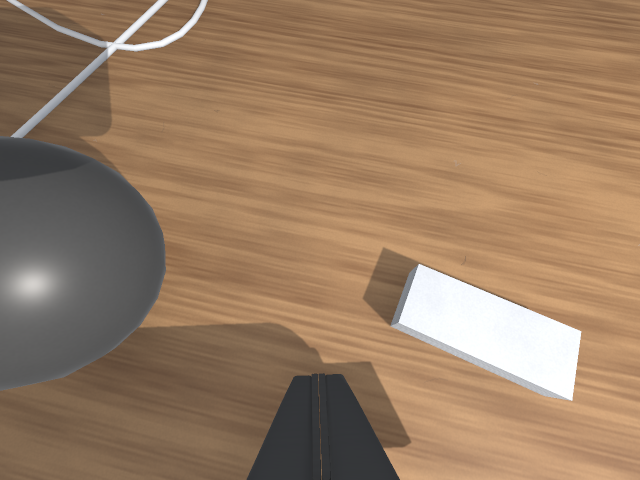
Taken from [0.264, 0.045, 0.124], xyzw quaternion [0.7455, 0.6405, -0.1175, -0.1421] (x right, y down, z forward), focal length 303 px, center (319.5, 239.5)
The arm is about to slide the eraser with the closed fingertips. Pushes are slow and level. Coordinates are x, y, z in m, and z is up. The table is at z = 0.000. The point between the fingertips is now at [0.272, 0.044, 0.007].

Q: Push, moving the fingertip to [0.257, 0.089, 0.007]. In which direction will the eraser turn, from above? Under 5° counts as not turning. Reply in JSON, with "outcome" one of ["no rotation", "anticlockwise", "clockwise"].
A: {"outcome": "clockwise"}

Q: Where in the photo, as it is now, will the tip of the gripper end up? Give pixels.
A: [431, 318]

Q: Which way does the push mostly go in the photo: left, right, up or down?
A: right

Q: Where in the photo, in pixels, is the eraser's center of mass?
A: [480, 328]

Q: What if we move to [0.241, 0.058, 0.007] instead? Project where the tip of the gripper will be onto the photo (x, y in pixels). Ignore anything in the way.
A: [342, 289]

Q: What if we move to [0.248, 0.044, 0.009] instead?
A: [308, 312]

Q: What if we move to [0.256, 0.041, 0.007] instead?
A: [305, 335]
